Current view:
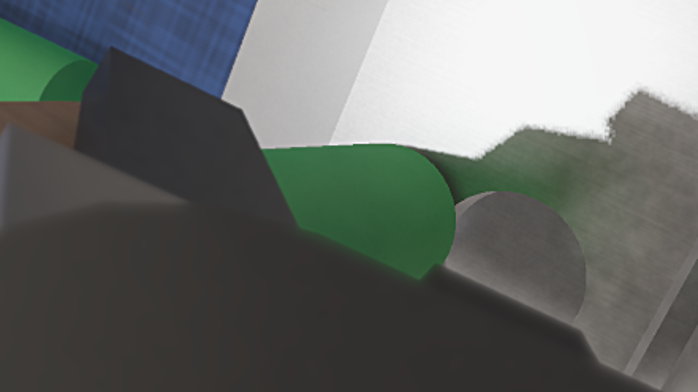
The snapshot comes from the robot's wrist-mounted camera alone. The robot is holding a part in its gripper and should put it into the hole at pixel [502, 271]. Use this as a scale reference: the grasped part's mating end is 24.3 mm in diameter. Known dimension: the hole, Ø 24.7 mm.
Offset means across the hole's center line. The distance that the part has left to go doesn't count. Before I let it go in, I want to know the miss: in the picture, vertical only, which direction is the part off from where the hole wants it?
Up
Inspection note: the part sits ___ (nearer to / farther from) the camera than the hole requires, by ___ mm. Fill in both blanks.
Farther from, 16.2 mm
